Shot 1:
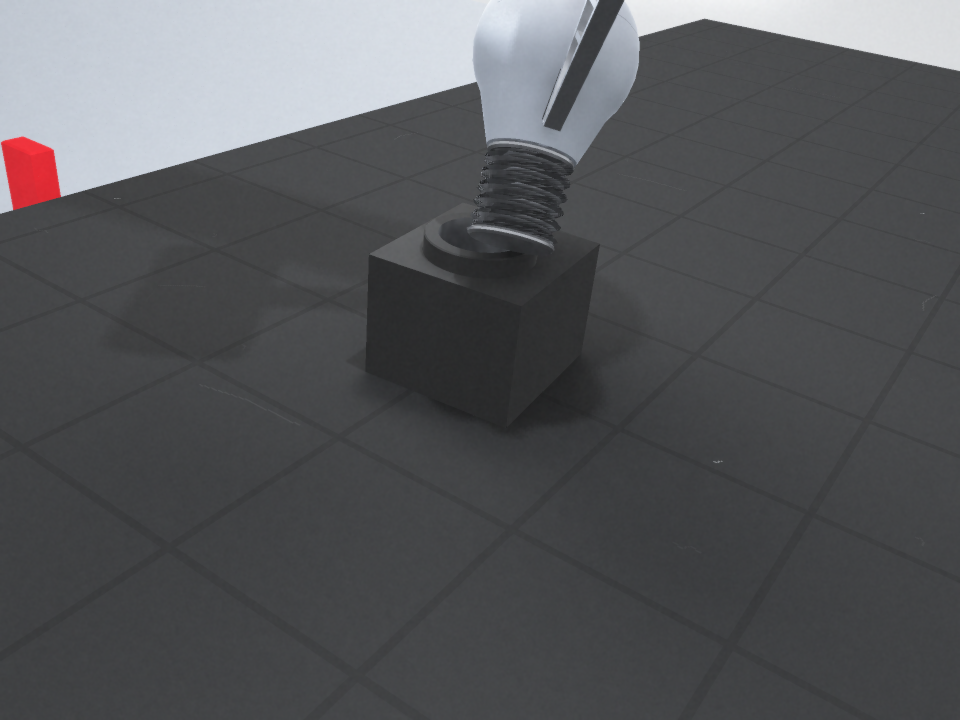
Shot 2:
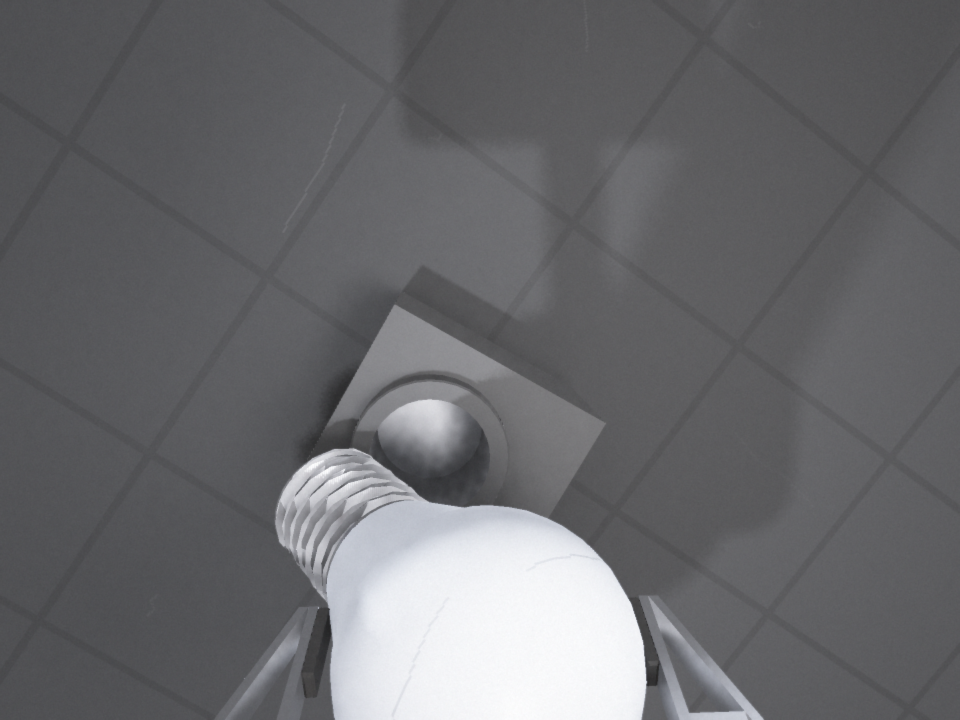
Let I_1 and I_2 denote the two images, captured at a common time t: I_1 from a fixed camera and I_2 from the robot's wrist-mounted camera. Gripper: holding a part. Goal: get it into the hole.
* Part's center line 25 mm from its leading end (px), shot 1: (530, 158)
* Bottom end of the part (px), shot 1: (509, 243)
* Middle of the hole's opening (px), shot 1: (481, 234)
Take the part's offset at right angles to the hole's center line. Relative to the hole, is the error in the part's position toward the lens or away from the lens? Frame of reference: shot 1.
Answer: Toward the lens
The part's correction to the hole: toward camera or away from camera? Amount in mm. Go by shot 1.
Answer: Away from camera, 20.2 mm.
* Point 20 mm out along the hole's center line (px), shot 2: (429, 489)
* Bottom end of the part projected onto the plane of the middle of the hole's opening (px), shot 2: (335, 492)
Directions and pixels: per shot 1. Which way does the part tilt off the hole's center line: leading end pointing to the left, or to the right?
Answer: Left
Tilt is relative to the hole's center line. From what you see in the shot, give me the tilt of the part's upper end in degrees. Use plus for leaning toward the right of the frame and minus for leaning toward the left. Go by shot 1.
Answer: 7.4°
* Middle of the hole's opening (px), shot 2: (429, 458)
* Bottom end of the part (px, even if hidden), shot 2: (331, 503)
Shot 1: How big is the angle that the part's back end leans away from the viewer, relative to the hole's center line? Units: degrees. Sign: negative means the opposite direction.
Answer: 33.0
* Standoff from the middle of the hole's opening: 6.7 mm
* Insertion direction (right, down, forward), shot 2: [-0.07, -0.16, 0.98]
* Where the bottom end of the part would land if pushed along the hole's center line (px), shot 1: (507, 265)
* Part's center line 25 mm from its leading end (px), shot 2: (389, 563)
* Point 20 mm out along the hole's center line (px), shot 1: (488, 171)
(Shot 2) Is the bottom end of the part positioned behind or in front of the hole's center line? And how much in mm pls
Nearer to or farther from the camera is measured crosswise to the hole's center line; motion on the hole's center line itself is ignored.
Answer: 11.3 mm behind
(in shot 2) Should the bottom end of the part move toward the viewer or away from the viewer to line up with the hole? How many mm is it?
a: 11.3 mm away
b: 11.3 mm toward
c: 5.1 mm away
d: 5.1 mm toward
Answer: b
